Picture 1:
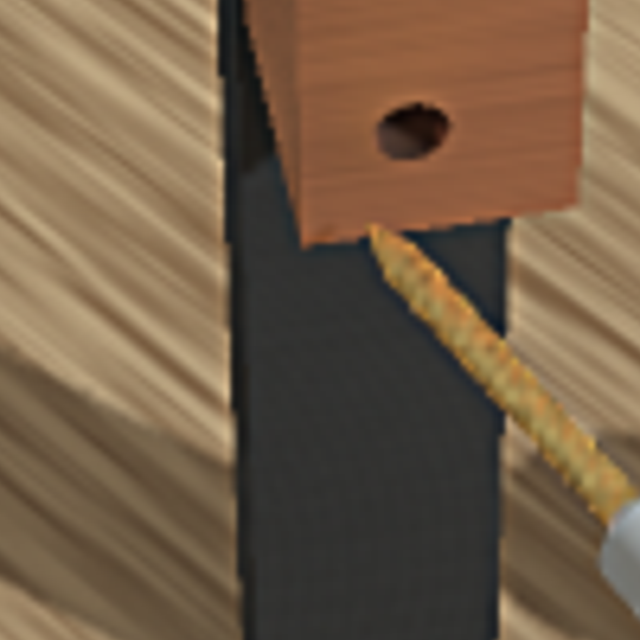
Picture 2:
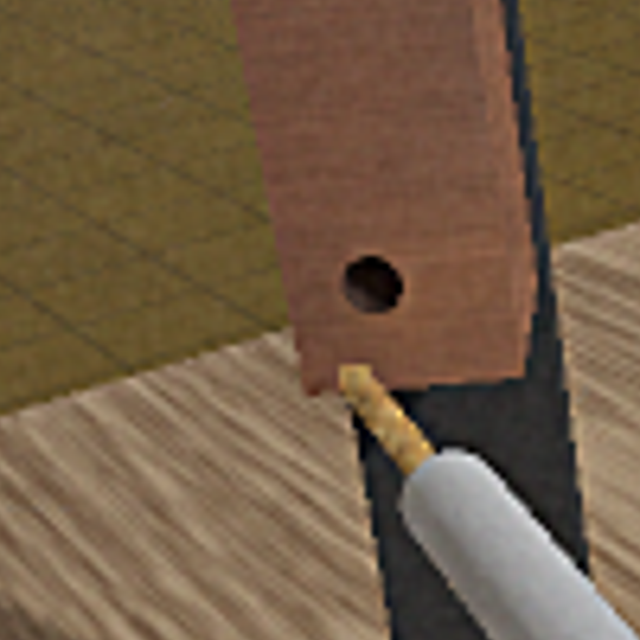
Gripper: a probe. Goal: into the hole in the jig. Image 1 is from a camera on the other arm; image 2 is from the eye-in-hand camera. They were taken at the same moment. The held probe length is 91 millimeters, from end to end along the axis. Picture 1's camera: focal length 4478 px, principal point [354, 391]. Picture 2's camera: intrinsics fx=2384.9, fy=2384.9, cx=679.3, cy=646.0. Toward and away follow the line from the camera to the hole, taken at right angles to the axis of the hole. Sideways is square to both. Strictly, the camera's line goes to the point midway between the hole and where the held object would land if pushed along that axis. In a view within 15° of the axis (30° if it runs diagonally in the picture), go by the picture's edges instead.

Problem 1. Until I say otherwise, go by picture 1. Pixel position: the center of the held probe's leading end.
[367, 224]

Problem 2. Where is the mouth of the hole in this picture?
[411, 132]

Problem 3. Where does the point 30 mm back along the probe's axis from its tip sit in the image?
[607, 491]

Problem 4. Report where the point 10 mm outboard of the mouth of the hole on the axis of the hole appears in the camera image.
[439, 234]

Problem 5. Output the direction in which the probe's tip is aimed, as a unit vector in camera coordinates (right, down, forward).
[-0.53, -0.61, 0.59]

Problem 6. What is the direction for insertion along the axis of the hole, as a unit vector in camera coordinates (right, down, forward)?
[-0.18, -0.74, 0.65]

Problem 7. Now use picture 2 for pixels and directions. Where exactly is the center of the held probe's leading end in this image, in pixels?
[342, 365]

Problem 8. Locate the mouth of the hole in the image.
[372, 285]

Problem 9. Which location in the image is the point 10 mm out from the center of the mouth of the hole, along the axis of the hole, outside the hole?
[358, 327]

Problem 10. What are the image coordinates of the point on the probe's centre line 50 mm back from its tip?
[508, 571]

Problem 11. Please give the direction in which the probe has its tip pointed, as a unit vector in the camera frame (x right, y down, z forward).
[-0.36, -0.40, 0.85]

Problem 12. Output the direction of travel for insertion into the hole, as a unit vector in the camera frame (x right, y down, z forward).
[0.00, -0.49, 0.87]

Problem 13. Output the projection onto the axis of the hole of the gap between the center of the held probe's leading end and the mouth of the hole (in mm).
2.1 mm

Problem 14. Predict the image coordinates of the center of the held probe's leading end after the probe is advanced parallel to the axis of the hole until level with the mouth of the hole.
[345, 357]

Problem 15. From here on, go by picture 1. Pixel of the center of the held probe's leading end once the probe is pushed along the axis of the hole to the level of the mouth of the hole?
[362, 203]

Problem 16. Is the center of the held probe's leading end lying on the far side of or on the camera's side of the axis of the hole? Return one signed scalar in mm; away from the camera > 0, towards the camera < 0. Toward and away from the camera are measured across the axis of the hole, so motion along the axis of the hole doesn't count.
5.8

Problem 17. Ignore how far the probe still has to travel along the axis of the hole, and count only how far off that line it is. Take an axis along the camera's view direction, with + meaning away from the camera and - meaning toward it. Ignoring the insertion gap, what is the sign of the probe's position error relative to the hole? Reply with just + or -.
+

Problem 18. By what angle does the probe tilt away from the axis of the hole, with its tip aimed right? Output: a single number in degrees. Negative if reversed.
-21

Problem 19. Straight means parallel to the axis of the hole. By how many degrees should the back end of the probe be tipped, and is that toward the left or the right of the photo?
21°, toward the left.
